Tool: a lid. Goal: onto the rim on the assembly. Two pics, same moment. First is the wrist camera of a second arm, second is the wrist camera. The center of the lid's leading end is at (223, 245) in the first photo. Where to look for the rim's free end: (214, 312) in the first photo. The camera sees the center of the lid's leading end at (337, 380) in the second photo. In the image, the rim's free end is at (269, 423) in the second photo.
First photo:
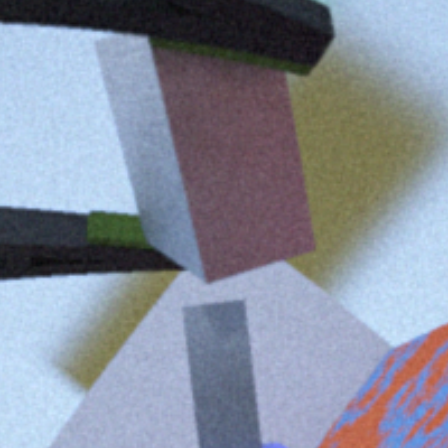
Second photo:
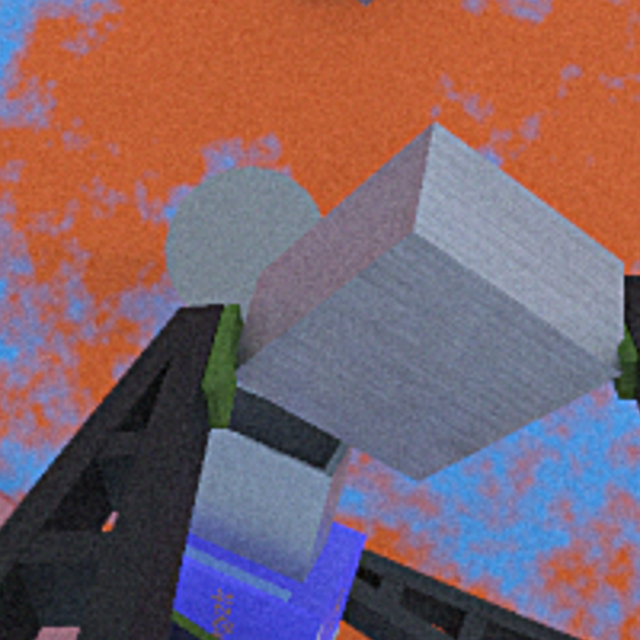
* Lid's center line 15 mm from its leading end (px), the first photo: (198, 131)
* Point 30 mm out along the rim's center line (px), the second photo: (318, 188)
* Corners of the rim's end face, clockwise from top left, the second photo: (212, 372), (357, 434), (331, 477), (180, 411)
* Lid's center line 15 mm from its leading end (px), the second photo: (428, 317)
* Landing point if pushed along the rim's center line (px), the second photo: (324, 432)
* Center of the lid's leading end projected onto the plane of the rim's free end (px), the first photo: (230, 304)

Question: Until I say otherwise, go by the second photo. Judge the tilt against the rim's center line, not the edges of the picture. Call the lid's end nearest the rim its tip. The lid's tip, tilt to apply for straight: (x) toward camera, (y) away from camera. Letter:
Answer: x

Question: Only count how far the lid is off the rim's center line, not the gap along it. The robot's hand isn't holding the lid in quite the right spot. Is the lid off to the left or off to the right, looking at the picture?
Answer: It's off to the right.

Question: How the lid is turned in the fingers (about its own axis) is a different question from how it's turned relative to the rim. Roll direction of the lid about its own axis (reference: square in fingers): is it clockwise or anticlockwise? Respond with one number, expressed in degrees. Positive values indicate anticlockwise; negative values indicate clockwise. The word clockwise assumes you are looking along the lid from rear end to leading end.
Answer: -14

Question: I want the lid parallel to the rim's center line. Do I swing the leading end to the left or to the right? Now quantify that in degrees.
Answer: 27 degrees right

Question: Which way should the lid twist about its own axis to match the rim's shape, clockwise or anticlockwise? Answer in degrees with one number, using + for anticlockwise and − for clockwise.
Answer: -17

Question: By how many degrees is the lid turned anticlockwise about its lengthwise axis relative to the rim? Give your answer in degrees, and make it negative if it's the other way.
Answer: 17
